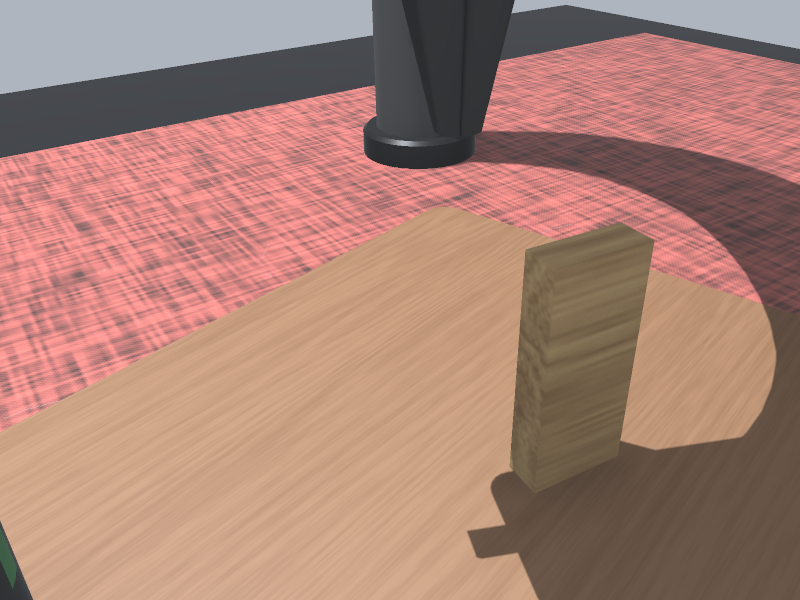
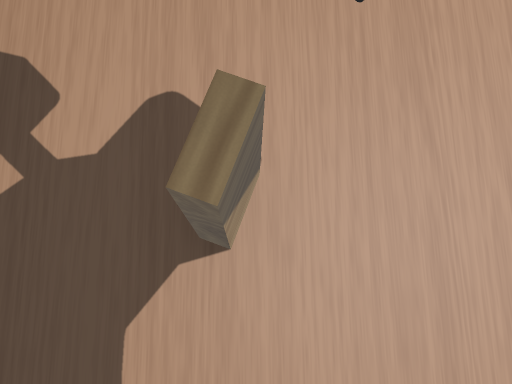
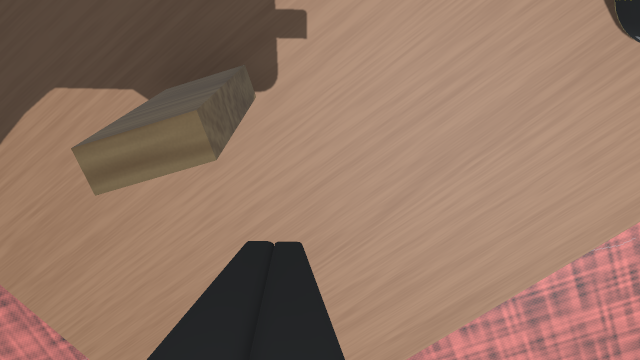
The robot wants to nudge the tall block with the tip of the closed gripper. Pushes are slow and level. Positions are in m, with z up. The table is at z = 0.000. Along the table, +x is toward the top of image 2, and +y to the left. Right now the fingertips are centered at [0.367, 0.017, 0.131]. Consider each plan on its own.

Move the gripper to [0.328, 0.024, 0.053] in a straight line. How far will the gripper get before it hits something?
All the way

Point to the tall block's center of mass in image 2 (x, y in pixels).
[225, 179]

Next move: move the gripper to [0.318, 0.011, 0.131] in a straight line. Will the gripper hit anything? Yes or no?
No

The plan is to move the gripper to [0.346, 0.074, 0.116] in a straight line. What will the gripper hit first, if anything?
Nothing
